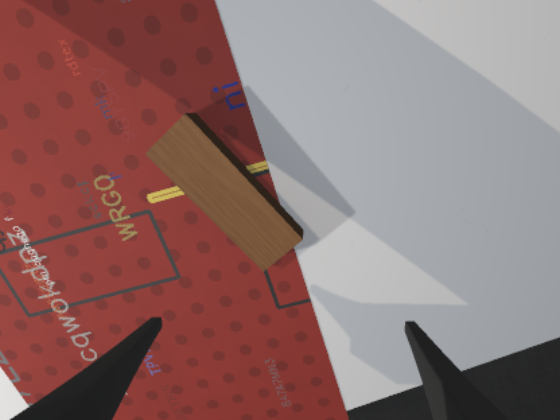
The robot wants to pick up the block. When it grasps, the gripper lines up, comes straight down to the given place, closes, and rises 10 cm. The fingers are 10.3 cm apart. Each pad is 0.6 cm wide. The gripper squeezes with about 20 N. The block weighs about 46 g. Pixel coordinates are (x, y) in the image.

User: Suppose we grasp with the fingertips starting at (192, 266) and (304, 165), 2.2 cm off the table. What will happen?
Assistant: The fingers miss it, and close on air.
